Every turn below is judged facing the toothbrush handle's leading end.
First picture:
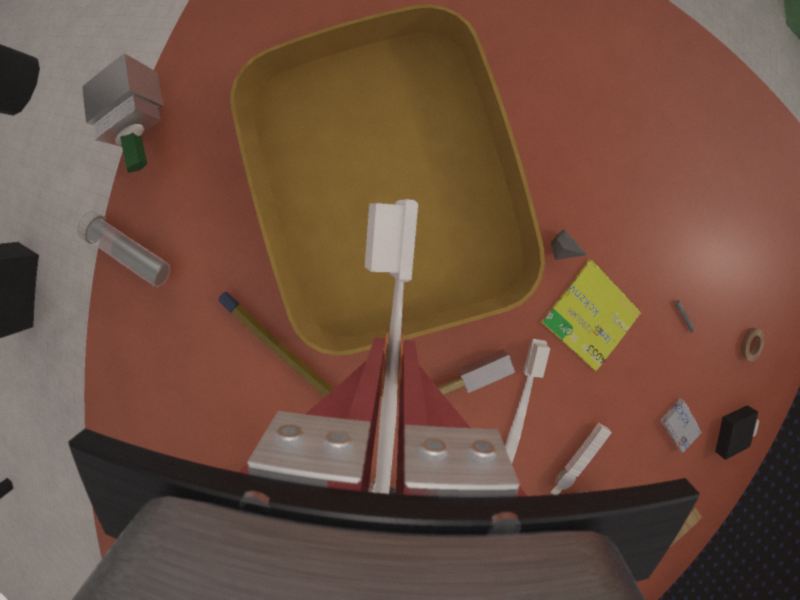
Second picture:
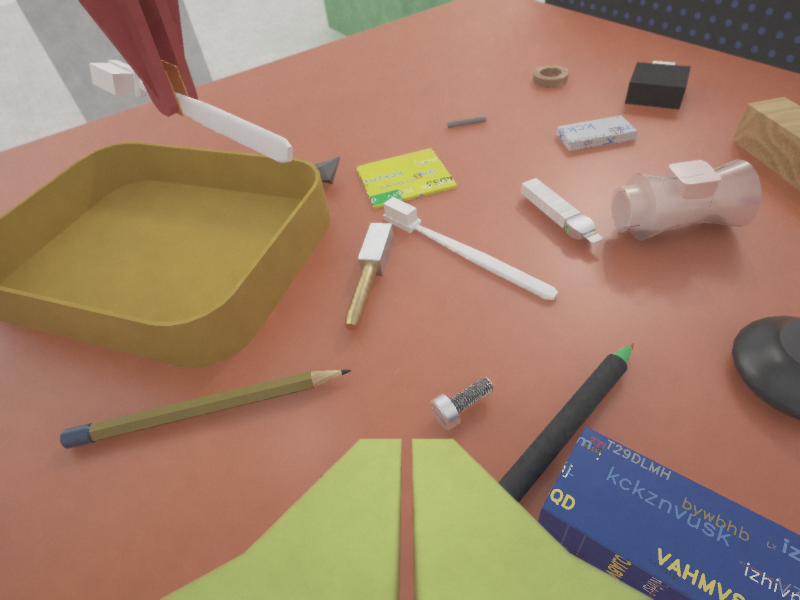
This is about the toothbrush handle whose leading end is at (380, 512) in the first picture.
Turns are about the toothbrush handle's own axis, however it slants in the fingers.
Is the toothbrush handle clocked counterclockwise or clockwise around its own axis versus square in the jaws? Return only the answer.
clockwise
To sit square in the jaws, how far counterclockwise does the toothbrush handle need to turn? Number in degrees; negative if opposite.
18.7
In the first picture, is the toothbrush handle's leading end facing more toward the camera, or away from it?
away
